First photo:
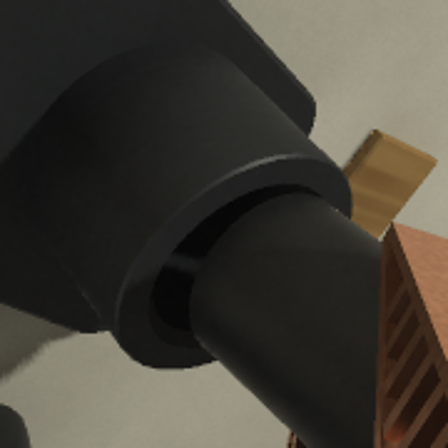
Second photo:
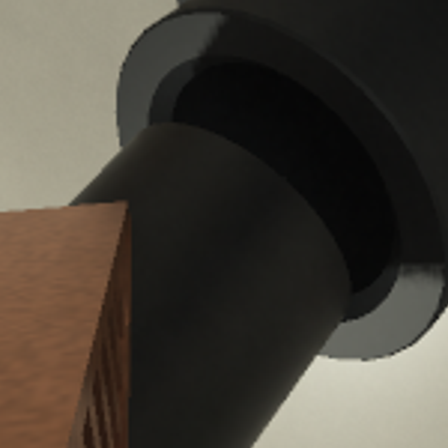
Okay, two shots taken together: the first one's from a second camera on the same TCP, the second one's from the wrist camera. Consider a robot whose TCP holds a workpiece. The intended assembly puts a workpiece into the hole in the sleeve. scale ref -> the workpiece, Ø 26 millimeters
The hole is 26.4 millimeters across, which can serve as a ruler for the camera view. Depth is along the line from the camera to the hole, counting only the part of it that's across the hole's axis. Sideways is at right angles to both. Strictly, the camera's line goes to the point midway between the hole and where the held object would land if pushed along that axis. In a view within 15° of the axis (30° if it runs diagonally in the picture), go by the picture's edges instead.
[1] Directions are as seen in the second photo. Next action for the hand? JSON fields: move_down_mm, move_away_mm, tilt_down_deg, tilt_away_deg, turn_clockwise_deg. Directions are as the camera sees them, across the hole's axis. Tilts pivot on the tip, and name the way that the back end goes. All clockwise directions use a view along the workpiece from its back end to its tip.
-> {"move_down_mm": -0.5, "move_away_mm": -2.0, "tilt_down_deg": -6, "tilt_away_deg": -8, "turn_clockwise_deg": 0}
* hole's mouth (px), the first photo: (243, 268)
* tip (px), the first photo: (267, 275)
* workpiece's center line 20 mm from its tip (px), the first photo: (362, 354)
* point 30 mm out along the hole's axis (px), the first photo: (374, 421)
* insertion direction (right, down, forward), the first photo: [-0.62, -0.62, 0.48]
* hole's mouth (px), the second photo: (265, 192)
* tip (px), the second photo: (236, 226)
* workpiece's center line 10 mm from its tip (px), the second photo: (172, 302)
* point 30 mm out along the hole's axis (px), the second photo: (44, 397)
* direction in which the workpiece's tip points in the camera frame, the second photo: [0.58, -0.55, 0.60]
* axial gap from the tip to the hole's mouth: 3.8 mm
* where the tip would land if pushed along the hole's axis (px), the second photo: (259, 205)
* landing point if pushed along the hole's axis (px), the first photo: (252, 257)
